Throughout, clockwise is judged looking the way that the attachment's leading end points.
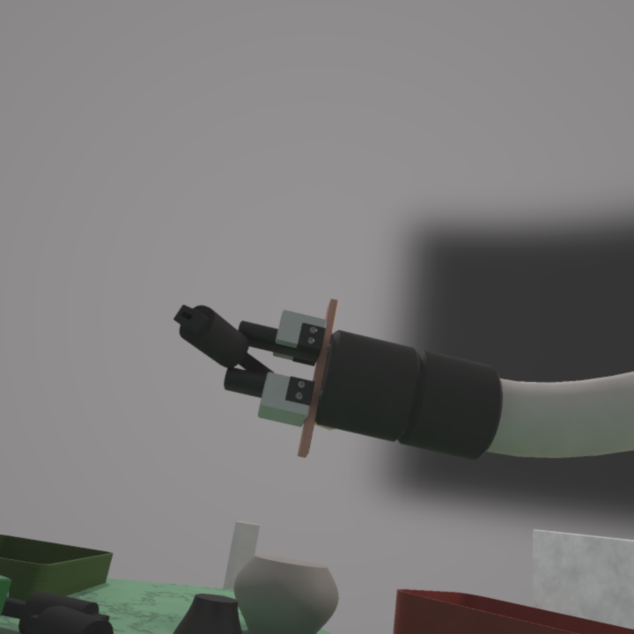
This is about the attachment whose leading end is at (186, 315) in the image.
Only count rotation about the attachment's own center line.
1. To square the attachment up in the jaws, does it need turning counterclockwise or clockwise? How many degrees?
22 deg clockwise
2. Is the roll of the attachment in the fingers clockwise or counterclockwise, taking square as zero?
counterclockwise
